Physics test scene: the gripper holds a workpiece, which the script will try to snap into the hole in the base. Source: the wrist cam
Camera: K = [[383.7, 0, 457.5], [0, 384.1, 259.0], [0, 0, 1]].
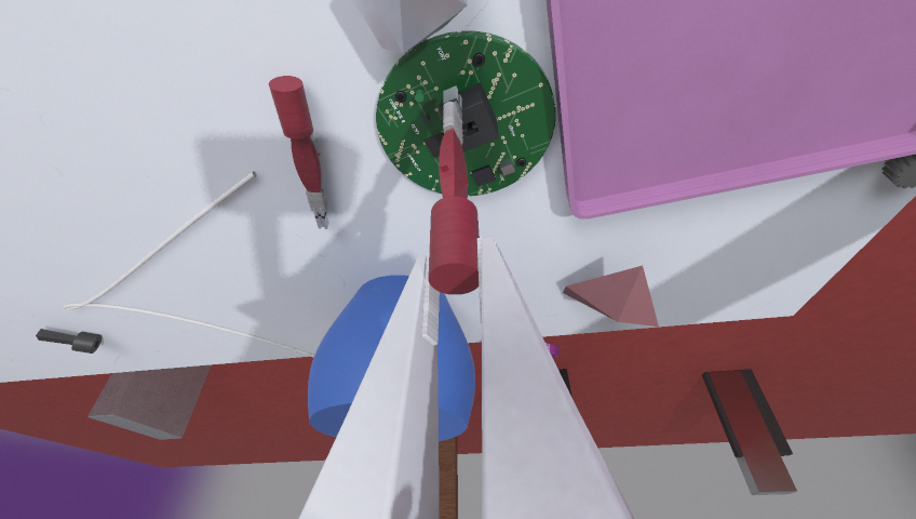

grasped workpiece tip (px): (452, 94)
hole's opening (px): (470, 129)
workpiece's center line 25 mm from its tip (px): (453, 135)
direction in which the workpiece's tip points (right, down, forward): [-0.02, -0.78, 0.62]
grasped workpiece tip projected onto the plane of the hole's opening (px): (452, 90)
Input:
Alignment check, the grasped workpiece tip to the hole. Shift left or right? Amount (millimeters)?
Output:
6 mm right
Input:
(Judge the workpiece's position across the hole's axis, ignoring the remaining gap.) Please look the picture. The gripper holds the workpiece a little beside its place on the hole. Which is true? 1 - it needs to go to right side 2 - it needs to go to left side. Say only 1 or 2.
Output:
1
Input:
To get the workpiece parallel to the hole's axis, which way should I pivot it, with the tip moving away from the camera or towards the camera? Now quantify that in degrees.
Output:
0°
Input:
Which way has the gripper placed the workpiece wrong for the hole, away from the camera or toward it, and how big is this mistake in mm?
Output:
Toward the camera, 16 mm.
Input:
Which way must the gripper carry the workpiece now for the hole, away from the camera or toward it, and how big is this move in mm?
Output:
Away from the camera, 16 mm.
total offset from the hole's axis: 17 mm
